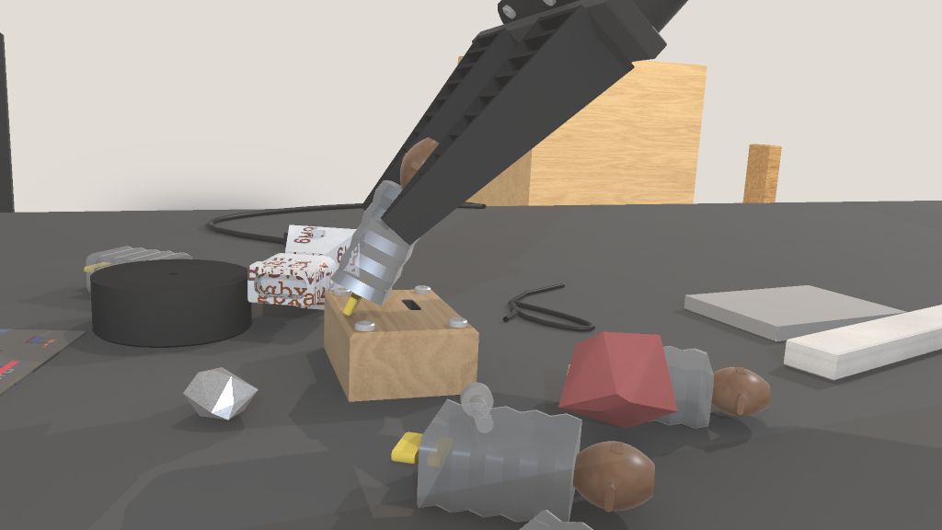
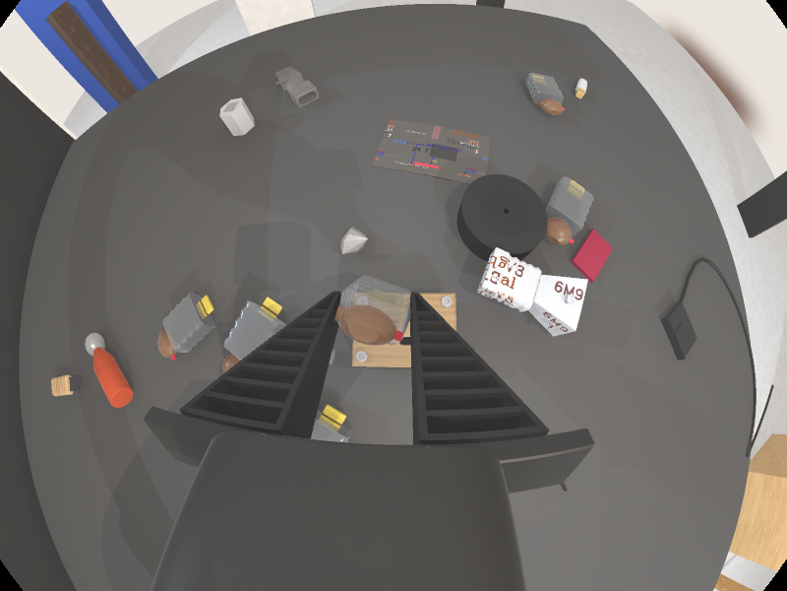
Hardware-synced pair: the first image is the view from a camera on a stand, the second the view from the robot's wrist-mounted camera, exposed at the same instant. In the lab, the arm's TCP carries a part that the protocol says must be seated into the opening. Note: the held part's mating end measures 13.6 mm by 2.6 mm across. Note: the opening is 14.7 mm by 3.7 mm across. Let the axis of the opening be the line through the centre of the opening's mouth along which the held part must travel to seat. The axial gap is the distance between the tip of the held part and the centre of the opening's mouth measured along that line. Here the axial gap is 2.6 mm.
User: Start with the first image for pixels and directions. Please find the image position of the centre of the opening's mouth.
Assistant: [411, 304]

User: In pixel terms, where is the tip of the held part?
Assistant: [348, 311]

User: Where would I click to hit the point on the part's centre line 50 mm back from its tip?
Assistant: [421, 172]

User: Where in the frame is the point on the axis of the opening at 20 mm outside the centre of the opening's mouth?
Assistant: [413, 248]

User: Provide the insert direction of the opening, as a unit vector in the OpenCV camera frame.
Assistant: [-0.05, 0.98, 0.20]

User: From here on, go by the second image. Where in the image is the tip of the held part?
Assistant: [384, 295]

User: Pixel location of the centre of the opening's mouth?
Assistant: [413, 340]

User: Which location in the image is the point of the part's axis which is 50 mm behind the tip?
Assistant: [368, 323]

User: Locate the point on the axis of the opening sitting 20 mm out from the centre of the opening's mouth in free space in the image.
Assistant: [414, 337]

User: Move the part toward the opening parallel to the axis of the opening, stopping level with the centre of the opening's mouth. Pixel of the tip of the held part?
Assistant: [384, 296]

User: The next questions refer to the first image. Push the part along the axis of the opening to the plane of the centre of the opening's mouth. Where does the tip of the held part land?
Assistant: [348, 318]

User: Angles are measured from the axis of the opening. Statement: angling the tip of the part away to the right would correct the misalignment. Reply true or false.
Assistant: true

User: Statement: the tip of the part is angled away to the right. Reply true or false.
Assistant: false

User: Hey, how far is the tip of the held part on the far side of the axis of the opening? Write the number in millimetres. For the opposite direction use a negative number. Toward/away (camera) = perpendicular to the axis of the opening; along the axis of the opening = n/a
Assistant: -20

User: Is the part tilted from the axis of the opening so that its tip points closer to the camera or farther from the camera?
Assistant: closer

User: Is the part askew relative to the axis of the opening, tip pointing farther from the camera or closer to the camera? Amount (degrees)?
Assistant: closer, 3°

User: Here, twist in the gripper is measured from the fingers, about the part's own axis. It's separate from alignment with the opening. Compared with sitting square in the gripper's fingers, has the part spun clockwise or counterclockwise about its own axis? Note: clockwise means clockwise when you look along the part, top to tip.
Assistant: clockwise

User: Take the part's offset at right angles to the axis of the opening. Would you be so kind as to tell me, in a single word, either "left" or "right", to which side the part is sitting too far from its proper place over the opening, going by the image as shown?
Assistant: left

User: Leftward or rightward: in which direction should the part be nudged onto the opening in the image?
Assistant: Rightward

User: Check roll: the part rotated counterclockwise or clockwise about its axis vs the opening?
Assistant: clockwise
